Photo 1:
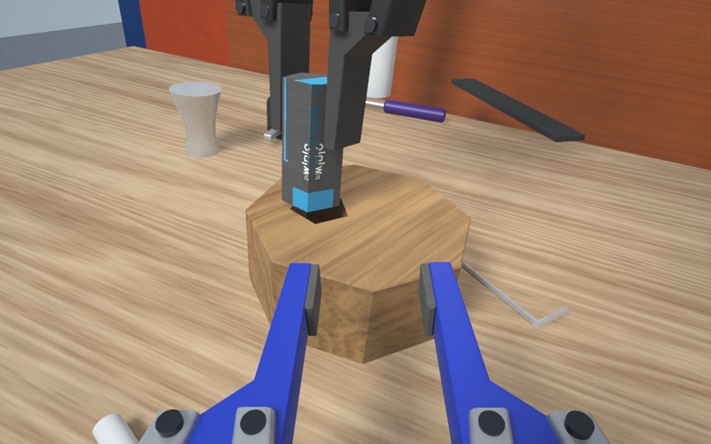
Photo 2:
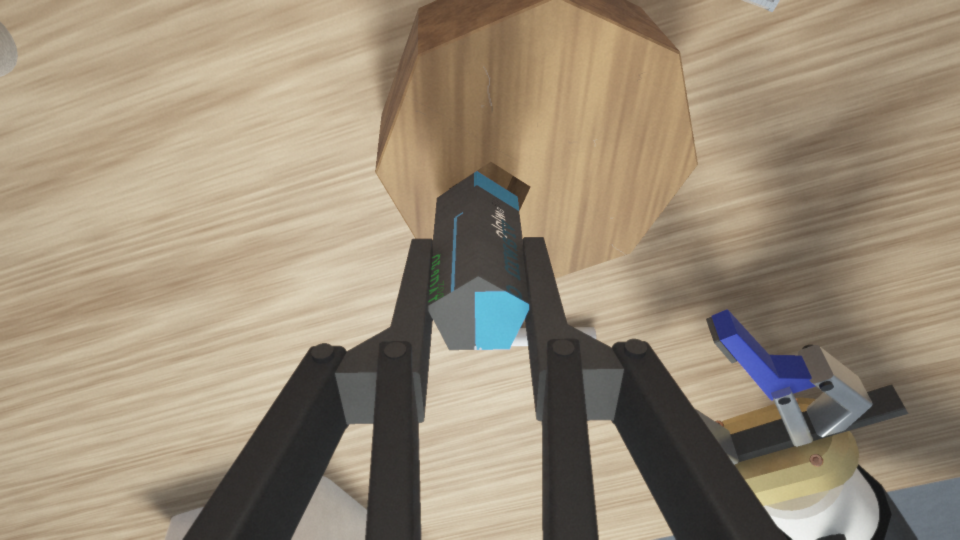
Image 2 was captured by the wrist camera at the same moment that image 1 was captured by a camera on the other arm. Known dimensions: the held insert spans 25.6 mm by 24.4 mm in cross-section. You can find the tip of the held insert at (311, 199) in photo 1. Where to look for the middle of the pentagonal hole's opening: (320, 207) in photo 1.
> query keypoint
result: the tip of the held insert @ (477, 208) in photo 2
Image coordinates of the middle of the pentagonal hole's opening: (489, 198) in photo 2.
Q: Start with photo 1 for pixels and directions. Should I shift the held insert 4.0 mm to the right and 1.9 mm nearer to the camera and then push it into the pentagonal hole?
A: No. Swing the held insert's back end 5.3 deg nearer to the camera, pivoting on its tip. Then make that move, and guide it straight in.
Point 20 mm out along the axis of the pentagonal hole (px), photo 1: (322, 167)
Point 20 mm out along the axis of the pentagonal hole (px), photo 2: (495, 236)
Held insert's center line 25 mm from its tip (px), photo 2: (477, 254)
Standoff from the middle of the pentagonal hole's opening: 3.2 mm
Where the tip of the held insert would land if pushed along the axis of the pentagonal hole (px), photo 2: (476, 202)
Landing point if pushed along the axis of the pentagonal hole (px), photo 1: (311, 205)
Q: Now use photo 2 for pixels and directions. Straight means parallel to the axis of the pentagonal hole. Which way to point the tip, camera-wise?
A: Toward the camera.
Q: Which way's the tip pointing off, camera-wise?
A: Away from the camera.
